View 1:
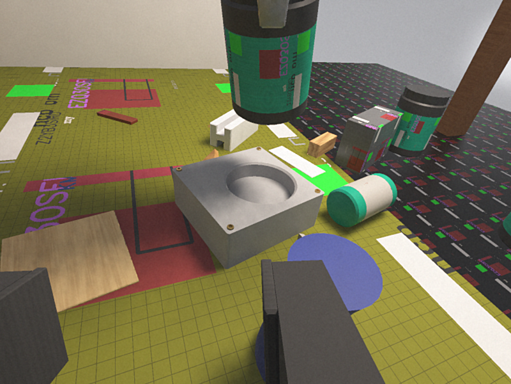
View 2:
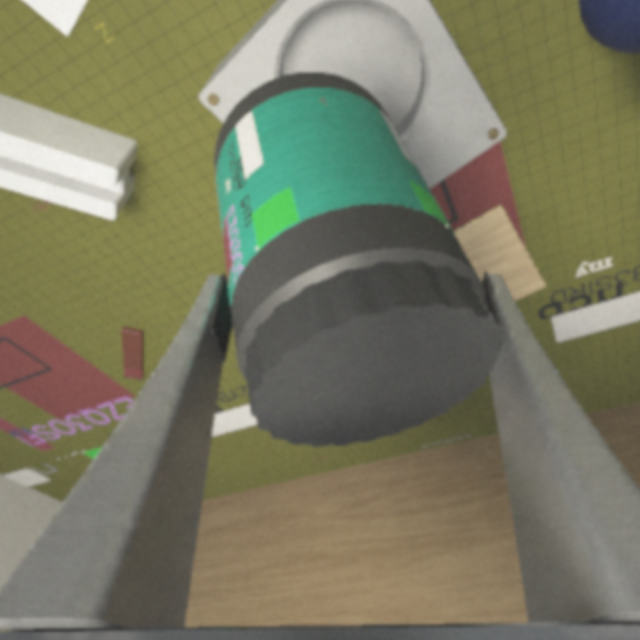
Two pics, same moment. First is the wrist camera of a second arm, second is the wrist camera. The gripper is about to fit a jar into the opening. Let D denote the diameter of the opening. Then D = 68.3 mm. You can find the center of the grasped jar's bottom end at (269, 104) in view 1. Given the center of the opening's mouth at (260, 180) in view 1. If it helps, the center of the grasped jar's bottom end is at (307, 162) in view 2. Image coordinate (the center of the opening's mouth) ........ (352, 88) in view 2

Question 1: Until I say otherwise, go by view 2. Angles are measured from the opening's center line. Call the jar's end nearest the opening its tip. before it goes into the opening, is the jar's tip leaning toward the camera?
yes

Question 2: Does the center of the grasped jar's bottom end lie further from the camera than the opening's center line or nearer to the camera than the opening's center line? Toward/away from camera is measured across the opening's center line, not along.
Further

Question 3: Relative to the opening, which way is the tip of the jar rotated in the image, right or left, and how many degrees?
Left, 15 degrees
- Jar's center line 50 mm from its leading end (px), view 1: (269, 44)
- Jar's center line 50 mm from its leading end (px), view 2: (338, 258)
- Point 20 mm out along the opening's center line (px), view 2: (352, 104)
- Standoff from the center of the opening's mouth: 70.6 mm
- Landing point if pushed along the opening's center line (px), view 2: (318, 90)
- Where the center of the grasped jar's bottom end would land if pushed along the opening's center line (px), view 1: (260, 172)
